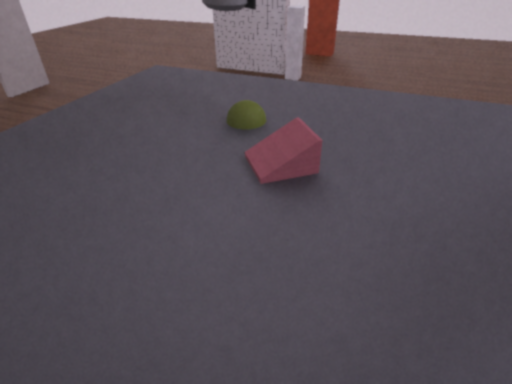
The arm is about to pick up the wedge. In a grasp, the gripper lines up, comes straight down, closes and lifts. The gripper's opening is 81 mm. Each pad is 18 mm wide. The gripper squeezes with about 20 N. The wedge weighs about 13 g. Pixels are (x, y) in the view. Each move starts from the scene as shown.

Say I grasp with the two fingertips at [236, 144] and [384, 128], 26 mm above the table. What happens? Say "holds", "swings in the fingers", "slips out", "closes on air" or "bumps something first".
closes on air

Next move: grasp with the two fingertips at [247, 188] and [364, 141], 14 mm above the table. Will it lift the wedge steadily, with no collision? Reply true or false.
false

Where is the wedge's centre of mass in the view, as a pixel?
[287, 152]
